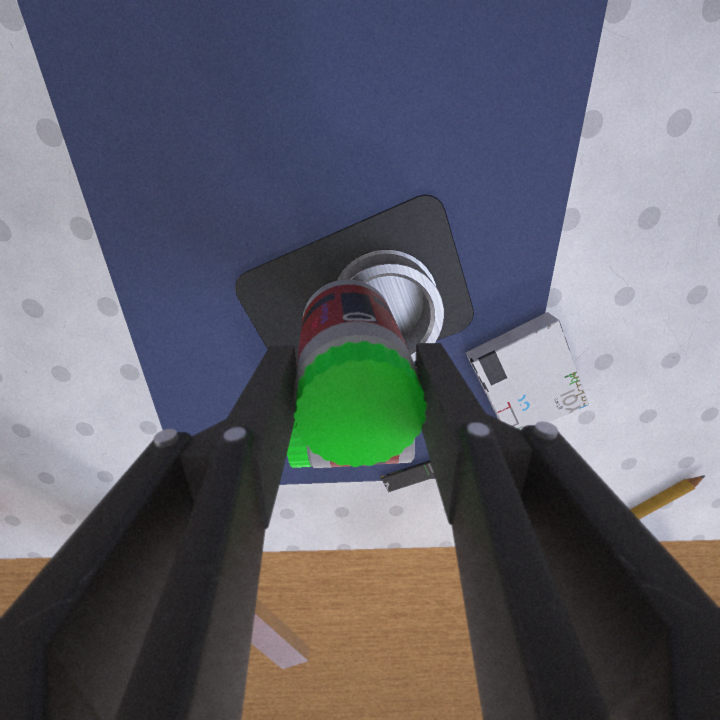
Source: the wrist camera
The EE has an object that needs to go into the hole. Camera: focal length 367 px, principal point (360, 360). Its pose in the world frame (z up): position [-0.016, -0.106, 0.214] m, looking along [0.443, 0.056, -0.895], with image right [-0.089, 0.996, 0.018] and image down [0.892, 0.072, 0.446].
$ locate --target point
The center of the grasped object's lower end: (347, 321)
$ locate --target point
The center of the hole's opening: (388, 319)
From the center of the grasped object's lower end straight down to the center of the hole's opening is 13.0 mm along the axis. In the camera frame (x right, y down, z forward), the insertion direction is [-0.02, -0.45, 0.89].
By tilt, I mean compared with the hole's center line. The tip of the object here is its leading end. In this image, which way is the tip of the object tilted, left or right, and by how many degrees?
Left, 4 degrees
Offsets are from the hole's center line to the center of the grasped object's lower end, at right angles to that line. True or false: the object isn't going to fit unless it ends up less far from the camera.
False
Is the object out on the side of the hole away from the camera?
No
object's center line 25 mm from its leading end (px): (350, 343)
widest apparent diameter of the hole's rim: 86 px
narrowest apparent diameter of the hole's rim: 80 px
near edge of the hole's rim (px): (385, 277)
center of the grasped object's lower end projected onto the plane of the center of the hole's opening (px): (347, 312)
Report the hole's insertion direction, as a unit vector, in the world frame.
[0.00, 0.00, -1.00]
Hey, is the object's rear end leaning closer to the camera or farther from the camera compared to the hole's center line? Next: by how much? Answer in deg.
3° farther
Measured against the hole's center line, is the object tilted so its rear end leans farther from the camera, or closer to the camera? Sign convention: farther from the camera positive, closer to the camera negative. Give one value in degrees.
3
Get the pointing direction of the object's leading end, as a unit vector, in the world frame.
[-0.03, -0.07, -1.00]
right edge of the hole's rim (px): (431, 314)
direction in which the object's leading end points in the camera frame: [-0.09, -0.48, 0.87]
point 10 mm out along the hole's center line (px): (390, 326)
